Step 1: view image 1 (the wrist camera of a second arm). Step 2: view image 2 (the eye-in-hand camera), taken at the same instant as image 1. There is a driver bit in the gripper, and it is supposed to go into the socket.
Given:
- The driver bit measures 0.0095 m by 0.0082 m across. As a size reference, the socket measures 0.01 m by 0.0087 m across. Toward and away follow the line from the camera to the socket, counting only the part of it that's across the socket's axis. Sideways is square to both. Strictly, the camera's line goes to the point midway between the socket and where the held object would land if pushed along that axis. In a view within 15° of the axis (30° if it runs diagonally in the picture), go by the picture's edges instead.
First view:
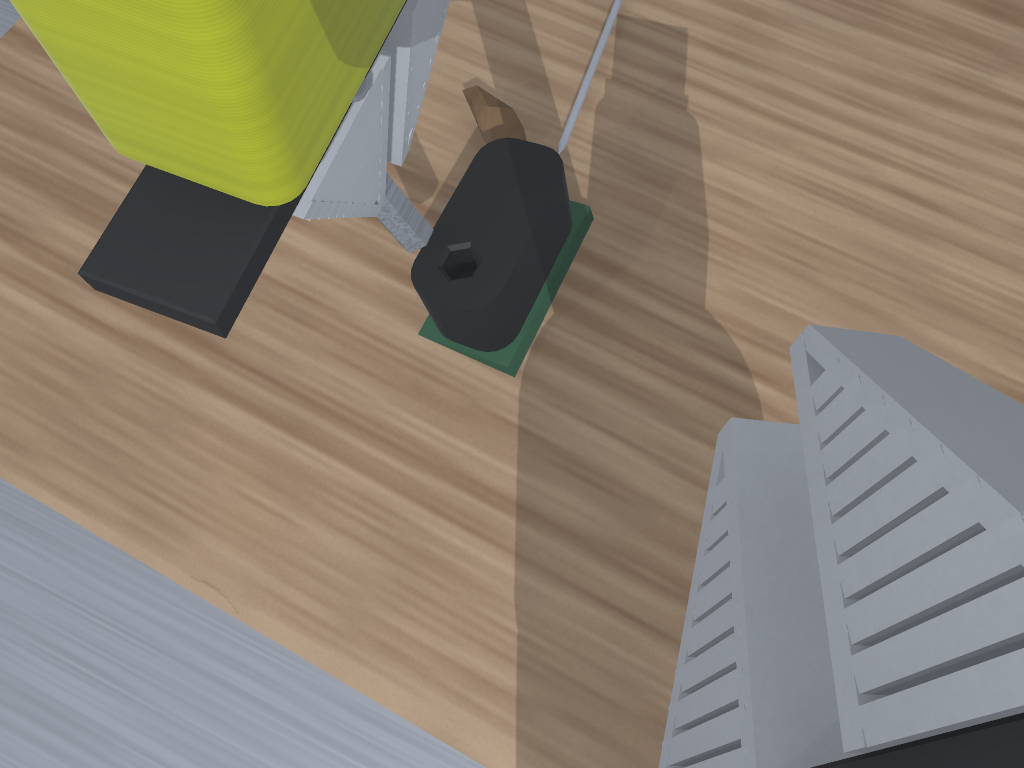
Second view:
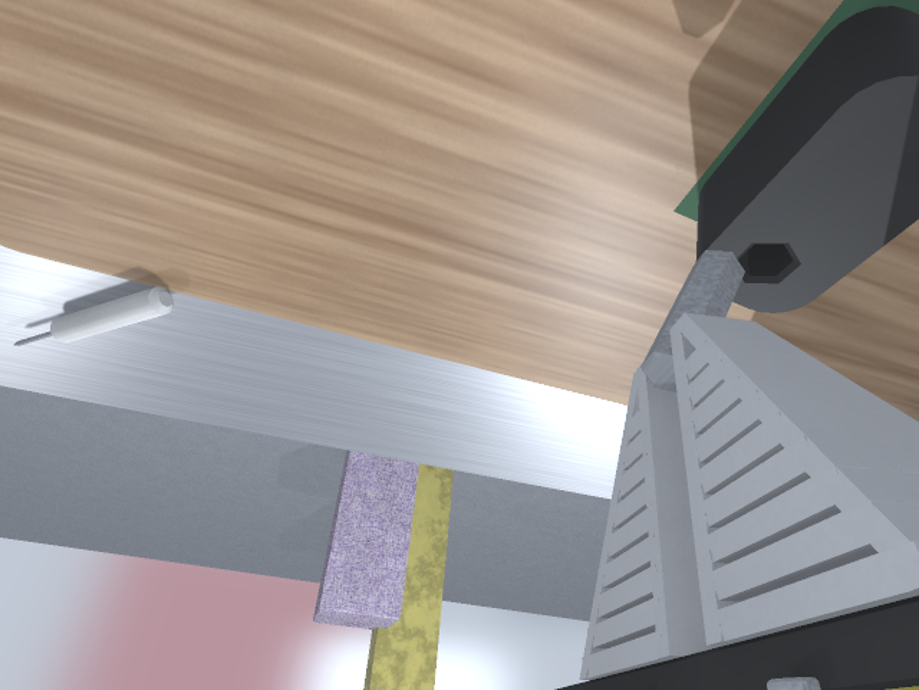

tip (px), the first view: x=418, y=238
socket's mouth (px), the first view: x=460, y=261
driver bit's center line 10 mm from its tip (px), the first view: x=396, y=212
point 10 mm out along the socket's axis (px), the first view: x=450, y=238
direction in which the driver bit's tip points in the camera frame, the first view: [0.43, 0.46, 0.78]
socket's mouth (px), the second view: x=765, y=263
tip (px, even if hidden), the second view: x=719, y=267
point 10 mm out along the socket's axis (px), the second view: x=768, y=299
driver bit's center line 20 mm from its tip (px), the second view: x=688, y=332
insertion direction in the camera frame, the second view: [0.26, -0.76, 0.59]
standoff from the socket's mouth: 0.0061 m
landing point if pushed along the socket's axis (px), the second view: x=719, y=246
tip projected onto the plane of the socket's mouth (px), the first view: x=425, y=252
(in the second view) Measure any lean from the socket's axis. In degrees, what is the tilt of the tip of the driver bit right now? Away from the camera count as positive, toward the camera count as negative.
+9°
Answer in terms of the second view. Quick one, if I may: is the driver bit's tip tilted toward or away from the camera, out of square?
Away
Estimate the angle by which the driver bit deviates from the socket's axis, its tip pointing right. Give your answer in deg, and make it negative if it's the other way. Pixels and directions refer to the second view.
14
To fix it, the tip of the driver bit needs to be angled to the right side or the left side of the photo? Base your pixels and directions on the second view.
It needs to be angled to the left side.
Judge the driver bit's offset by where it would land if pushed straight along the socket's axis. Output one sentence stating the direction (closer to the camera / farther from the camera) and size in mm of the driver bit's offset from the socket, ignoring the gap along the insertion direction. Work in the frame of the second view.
The driver bit is 5.7 mm closer to the camera.
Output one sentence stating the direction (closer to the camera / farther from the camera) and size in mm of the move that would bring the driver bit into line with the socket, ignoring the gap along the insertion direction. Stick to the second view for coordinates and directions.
Move it 5.7 mm farther from the camera.
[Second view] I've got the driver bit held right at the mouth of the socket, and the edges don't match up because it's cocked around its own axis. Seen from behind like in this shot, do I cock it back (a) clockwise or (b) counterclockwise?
a
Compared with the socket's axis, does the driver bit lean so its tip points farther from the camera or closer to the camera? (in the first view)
closer
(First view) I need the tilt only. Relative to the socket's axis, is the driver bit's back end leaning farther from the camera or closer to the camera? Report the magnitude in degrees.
12° farther
